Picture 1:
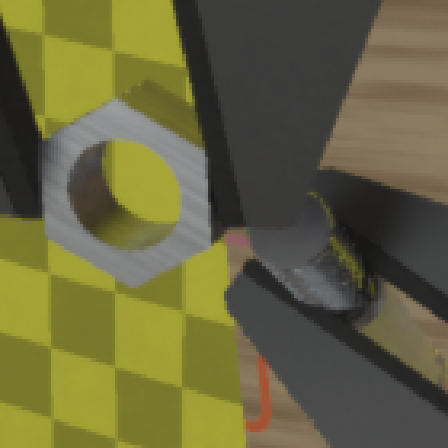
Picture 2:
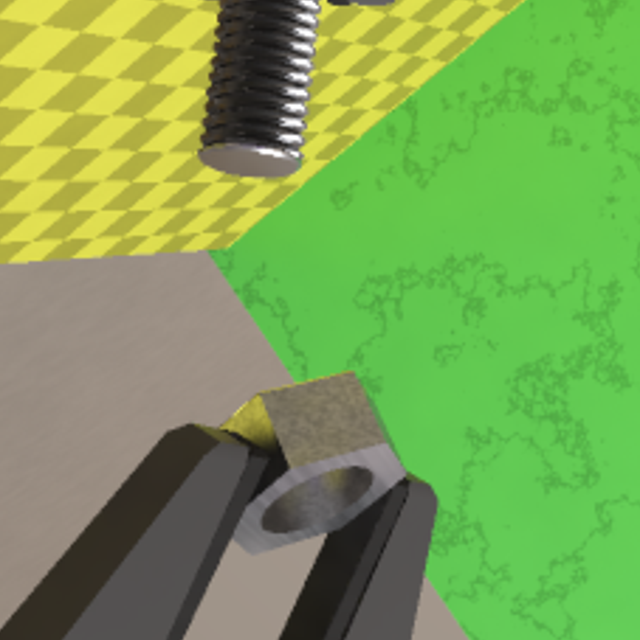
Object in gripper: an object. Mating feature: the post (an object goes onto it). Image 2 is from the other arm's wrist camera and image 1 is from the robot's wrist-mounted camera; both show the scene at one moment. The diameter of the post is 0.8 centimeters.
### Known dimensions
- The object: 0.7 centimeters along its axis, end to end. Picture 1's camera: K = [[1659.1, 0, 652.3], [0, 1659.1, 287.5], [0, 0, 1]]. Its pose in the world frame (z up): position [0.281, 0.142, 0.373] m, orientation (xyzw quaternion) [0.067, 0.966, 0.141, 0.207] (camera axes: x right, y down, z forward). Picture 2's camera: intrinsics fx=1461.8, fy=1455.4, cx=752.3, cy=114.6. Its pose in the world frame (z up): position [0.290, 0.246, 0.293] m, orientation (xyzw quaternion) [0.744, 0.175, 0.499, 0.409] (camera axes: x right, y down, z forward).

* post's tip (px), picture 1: (289, 227)
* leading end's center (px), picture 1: (156, 170)
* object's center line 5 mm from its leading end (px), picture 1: (133, 188)
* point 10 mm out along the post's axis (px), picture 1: (265, 199)
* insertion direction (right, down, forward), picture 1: [-0.02, 0.20, 0.98]
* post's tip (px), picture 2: (249, 164)
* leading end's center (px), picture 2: (286, 425)
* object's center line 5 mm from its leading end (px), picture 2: (309, 479)
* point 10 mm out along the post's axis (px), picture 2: (233, 289)
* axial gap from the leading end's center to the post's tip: 19 mm
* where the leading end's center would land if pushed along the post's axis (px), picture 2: (313, 185)
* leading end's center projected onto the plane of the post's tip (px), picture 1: (215, 228)
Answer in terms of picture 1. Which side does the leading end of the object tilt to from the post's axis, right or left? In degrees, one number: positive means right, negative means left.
5
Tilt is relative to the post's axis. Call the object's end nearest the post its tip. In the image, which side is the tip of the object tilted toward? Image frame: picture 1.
Right
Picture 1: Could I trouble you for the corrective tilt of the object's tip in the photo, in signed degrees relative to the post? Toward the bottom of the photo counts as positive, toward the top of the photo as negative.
+32°
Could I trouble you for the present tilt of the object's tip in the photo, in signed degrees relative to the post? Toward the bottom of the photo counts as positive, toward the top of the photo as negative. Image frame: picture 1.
-32°
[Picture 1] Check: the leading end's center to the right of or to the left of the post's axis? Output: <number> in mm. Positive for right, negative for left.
-7
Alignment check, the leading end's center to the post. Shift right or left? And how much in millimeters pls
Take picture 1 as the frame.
right, 7 mm
